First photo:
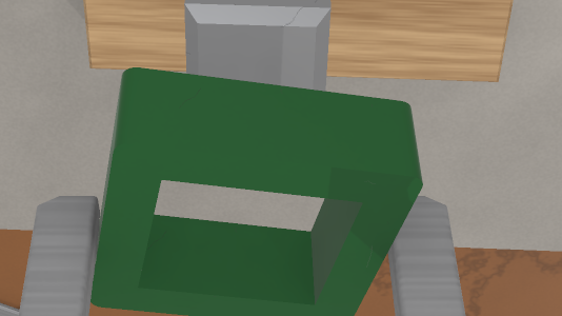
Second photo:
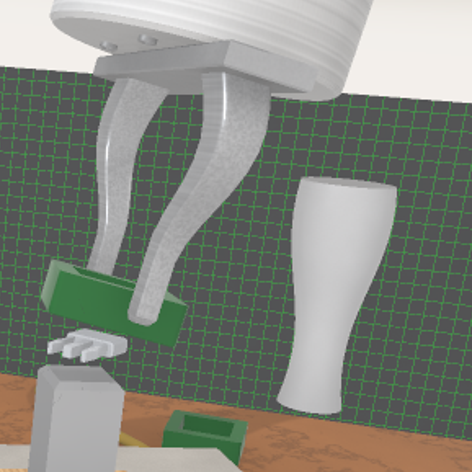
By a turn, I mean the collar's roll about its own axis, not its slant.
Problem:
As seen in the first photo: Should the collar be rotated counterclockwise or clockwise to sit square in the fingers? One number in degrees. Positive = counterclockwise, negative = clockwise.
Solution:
11
